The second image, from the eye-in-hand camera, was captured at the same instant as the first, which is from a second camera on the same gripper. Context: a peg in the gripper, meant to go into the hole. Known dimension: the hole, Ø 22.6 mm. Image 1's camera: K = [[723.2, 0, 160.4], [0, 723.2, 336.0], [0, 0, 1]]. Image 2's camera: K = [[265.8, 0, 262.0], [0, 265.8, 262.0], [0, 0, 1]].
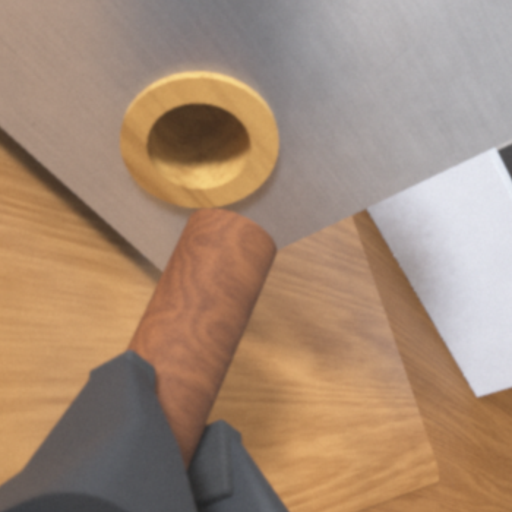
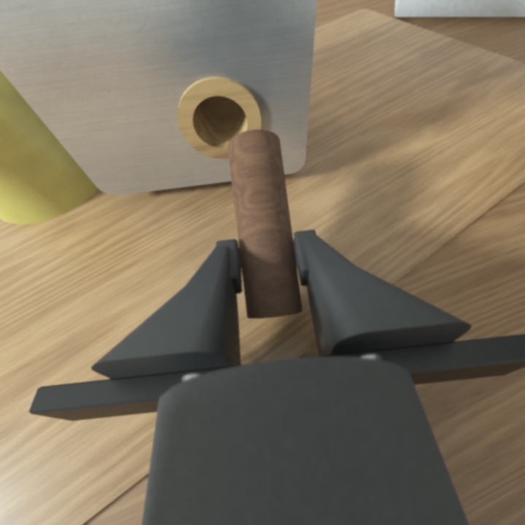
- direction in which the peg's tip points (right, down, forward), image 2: [-0.12, -0.99, 0.10]
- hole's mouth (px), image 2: (220, 124)
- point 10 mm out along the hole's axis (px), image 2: (220, 139)
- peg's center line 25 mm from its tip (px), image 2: (261, 208)
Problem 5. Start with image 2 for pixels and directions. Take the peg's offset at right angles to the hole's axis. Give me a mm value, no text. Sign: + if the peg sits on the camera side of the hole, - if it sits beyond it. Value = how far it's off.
1.5
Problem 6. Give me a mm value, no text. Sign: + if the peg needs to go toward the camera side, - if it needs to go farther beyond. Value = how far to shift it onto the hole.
-1.5
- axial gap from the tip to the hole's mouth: 16.7 mm
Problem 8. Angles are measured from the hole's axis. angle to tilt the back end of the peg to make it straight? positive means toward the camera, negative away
+25°
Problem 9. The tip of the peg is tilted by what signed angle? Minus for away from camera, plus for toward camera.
+25°
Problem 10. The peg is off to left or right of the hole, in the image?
Right
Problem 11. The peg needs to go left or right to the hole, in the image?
Left
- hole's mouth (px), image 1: (198, 148)
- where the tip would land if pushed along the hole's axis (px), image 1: (233, 185)
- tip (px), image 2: (253, 145)
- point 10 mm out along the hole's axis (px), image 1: (196, 178)
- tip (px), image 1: (232, 237)
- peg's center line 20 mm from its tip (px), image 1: (196, 318)
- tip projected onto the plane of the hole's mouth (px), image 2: (250, 119)
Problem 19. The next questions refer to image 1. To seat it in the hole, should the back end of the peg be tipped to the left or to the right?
right
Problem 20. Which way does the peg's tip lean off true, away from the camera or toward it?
Toward
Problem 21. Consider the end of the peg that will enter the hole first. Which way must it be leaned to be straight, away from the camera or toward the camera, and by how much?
Away from the camera, 16°
